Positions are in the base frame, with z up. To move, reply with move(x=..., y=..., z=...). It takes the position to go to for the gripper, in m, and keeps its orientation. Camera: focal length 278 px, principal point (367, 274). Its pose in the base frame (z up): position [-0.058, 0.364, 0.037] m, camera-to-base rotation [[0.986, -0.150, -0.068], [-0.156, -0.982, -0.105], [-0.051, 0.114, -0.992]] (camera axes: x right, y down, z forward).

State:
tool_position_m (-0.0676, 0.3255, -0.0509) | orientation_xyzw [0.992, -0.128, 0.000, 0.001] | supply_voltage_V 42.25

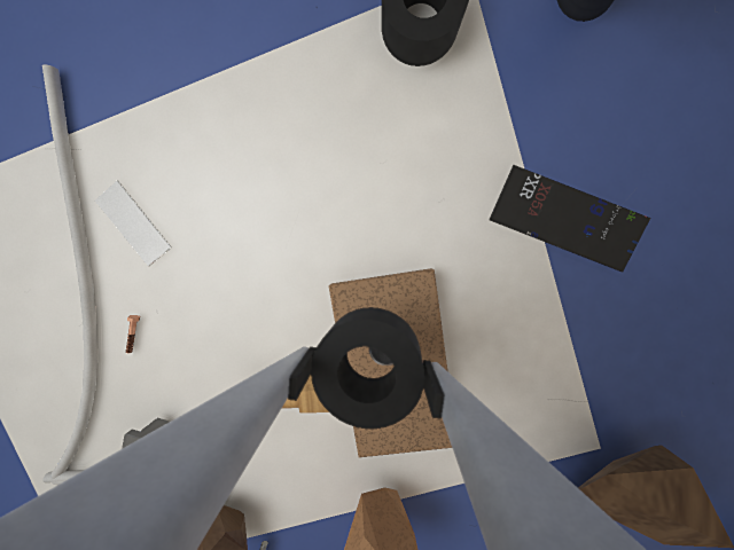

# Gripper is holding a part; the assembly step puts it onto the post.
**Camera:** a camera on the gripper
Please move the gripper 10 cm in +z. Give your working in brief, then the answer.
Now at (-0.0676, 0.3255, -0.0509)
Move by (0.0000, 0.0000, 0.1000)
x: -0.0676 + 0.0000 = -0.0676
y: 0.3255 + 0.0000 = 0.3255
z: -0.0509 + 0.1000 = 0.0491
Final answer: move(x=-0.0676, y=0.3255, z=0.0491)
